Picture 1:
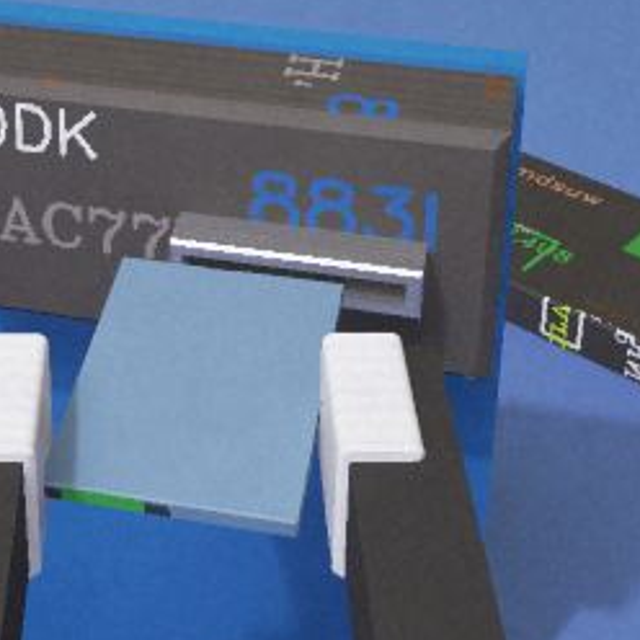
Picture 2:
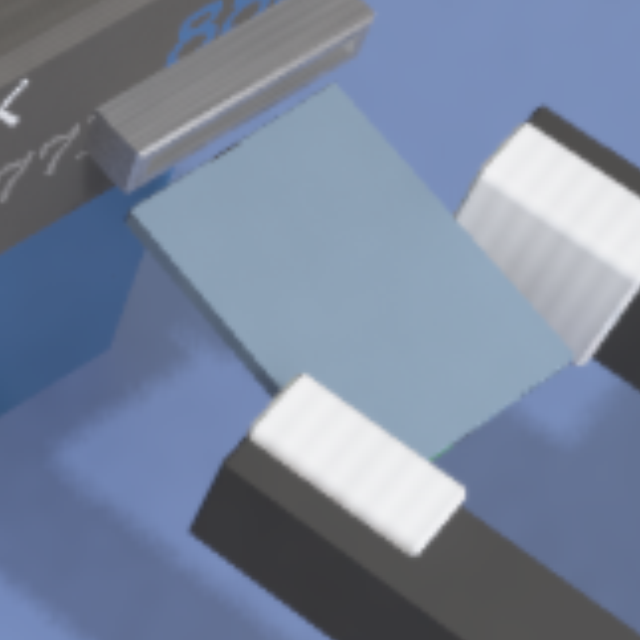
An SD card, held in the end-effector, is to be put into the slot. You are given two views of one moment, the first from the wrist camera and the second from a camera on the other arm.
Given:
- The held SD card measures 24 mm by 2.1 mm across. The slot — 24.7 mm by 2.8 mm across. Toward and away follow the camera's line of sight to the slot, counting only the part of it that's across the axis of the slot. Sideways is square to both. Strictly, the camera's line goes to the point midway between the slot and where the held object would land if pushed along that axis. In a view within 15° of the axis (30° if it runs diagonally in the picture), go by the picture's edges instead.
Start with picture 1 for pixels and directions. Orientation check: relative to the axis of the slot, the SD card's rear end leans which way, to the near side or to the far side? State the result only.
far side
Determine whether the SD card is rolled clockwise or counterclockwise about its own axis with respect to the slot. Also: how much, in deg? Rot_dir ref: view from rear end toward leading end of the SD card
0.0°
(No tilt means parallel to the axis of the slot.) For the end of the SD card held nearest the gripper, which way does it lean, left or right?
right
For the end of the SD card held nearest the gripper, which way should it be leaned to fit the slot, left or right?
left
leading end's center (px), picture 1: (232, 276)
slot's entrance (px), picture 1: (292, 280)
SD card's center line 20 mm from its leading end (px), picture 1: (193, 412)
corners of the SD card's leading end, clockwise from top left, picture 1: (123, 255), (343, 283), (343, 298), (124, 270)
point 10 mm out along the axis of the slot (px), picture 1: (275, 334)
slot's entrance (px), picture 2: (253, 105)
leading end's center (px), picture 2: (229, 149)
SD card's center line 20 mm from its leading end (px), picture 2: (378, 323)
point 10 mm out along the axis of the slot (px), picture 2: (328, 182)
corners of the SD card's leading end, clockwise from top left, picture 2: (129, 208), (333, 80), (325, 93), (122, 220)
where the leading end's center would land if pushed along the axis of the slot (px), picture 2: (205, 125)
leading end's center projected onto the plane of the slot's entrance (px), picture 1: (238, 260)
